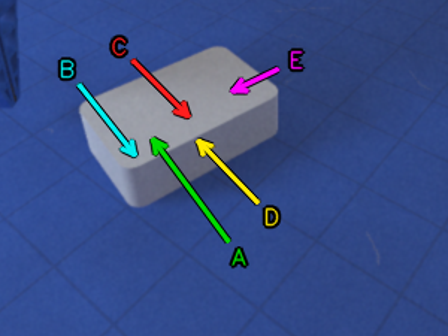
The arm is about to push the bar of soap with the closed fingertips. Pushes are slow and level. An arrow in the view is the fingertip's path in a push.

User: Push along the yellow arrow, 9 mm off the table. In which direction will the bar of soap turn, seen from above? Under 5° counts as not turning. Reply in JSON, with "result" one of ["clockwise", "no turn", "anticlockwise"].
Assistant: {"result": "no turn"}
